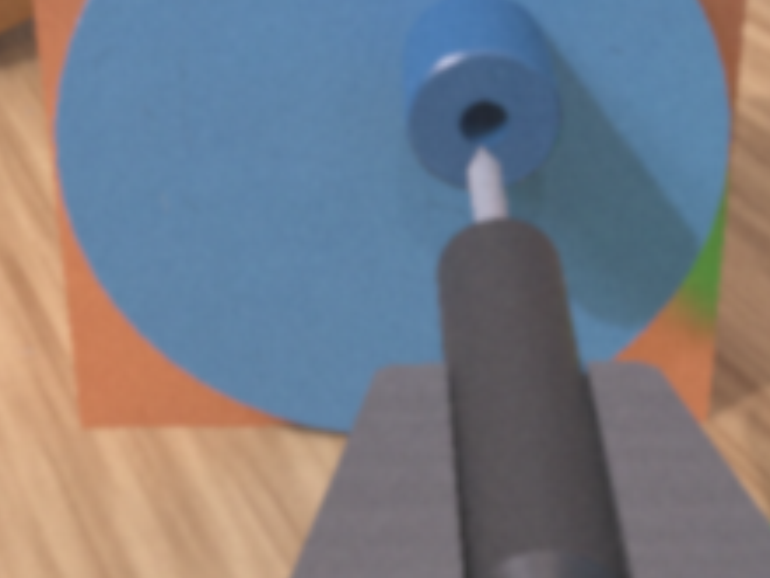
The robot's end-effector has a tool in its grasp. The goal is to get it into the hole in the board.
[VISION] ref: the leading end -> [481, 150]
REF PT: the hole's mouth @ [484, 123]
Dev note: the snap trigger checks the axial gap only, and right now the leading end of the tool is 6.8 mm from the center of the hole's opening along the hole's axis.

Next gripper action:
It's lined up and straight, so slide it straight in.

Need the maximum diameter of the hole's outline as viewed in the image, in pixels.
51 px

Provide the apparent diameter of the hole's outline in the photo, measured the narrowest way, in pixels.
46 px

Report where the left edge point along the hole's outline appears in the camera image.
[459, 127]

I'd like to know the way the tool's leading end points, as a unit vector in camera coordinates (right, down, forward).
[0.00, -0.48, 0.88]

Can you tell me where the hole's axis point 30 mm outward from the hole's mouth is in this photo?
[507, 285]

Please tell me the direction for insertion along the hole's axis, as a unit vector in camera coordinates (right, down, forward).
[0.00, -0.48, 0.88]

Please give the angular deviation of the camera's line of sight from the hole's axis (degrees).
26 degrees

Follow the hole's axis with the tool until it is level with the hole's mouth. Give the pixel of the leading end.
[477, 119]

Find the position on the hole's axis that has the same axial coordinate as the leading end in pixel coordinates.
[488, 155]

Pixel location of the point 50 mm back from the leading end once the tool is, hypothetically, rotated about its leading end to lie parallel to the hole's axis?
[526, 483]
